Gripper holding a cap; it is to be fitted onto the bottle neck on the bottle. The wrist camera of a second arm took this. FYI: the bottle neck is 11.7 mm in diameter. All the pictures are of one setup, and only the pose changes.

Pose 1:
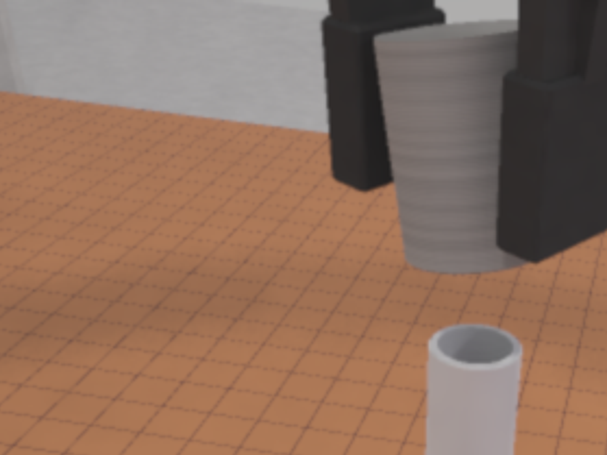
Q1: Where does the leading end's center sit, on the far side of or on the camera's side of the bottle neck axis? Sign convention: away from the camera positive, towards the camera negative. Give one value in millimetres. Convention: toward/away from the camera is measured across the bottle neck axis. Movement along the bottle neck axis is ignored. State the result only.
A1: 0
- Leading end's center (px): (480, 251)
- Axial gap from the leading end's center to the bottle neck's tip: 12 mm

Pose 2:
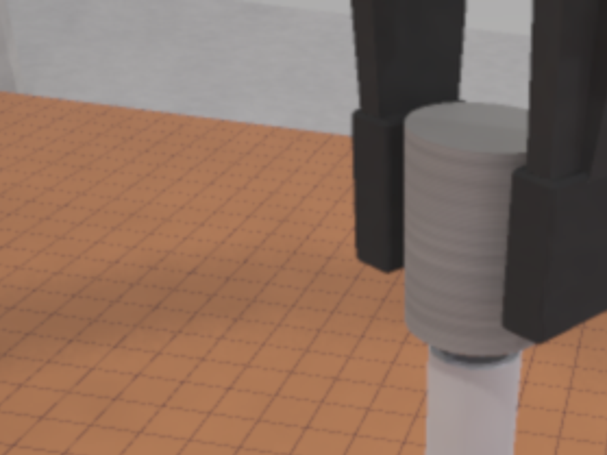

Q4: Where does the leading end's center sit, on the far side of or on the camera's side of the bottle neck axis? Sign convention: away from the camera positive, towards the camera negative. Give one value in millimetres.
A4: 0
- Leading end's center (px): (476, 322)
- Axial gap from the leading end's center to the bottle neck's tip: 3 mm

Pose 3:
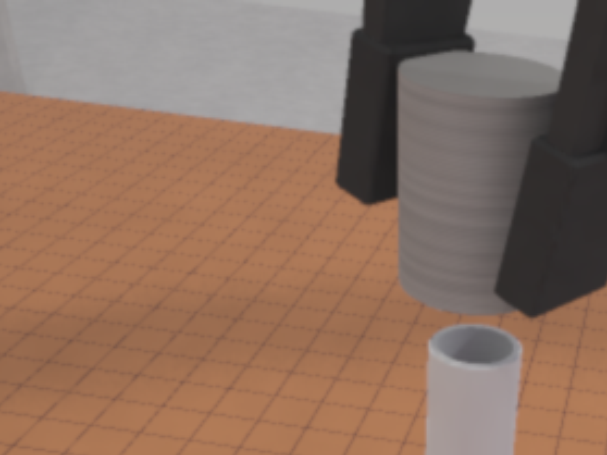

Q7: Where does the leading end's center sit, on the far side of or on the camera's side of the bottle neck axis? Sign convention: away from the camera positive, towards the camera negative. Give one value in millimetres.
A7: -1
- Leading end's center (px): (473, 282)
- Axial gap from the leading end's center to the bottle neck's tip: 9 mm

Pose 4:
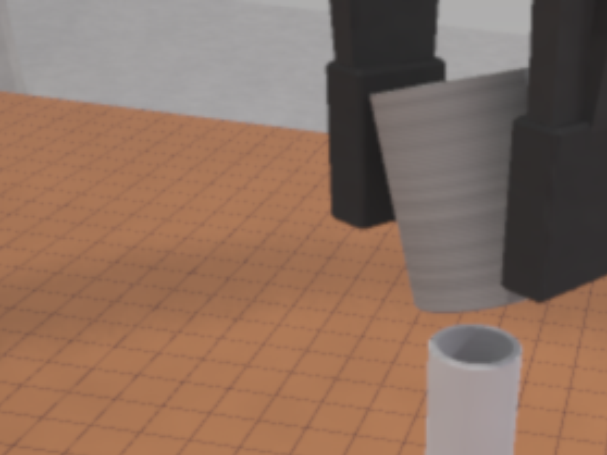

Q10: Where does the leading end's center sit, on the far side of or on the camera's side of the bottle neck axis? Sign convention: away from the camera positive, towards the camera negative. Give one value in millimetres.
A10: -1
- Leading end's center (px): (487, 292)
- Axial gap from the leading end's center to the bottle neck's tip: 8 mm

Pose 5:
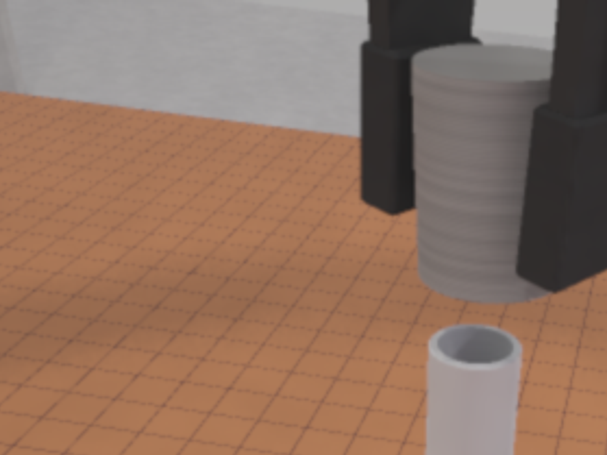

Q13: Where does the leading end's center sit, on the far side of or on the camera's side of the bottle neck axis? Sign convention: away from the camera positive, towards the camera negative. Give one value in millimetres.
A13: 0
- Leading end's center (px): (492, 274)
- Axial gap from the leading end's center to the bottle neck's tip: 10 mm

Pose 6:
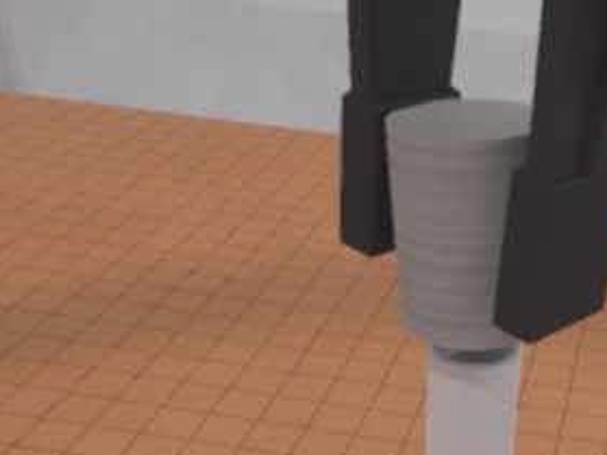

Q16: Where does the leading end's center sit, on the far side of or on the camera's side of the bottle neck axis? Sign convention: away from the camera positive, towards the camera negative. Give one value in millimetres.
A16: 0
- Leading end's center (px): (474, 318)
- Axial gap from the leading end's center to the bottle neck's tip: 4 mm

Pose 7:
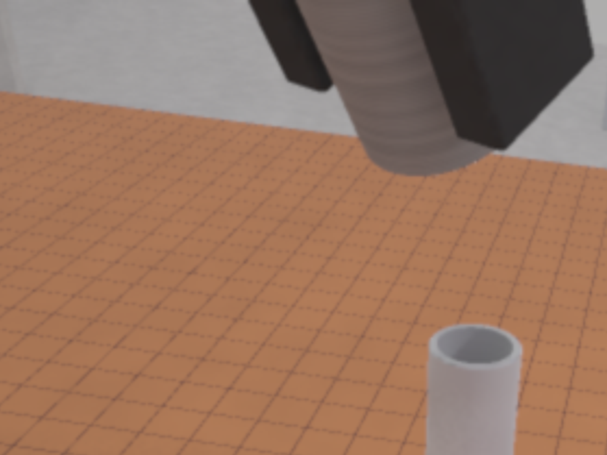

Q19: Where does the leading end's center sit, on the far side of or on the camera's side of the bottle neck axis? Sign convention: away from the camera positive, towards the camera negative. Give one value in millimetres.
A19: -6
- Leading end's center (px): (445, 117)
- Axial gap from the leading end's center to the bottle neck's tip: 29 mm

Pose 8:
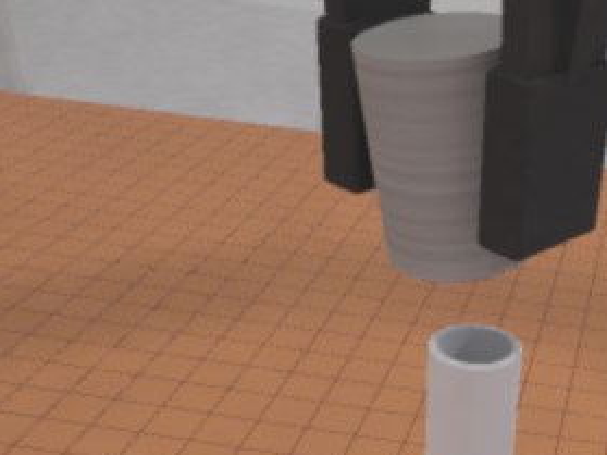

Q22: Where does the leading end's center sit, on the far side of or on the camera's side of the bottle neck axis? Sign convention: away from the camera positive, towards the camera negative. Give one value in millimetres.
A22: 1
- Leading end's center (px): (462, 248)
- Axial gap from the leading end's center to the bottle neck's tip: 12 mm
